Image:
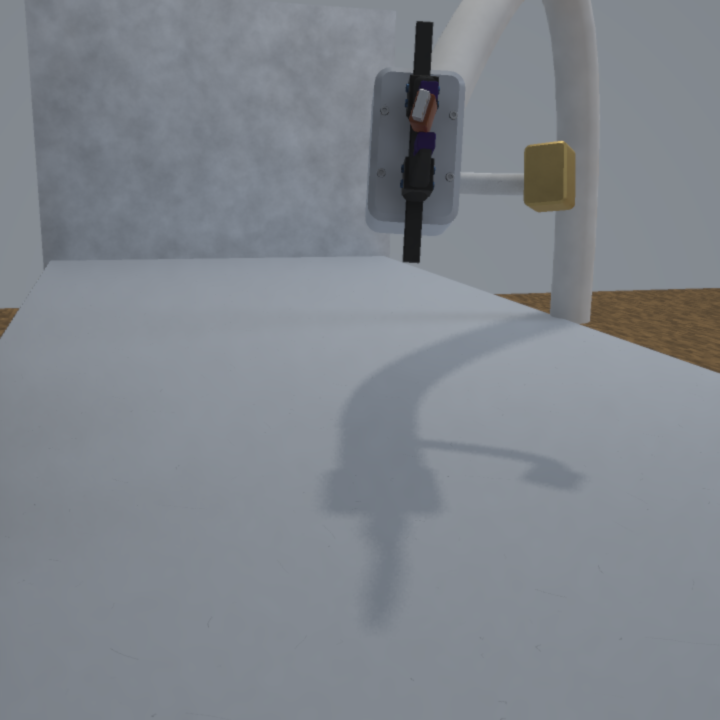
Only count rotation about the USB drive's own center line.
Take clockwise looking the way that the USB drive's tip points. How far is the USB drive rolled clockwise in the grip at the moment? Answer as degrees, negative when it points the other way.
-15
